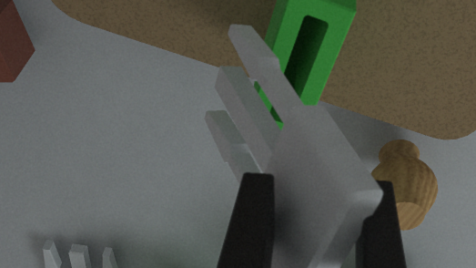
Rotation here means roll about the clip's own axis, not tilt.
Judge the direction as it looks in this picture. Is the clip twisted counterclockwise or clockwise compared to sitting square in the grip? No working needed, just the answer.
Clockwise

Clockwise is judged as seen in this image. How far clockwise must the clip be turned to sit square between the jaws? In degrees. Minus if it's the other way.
-20
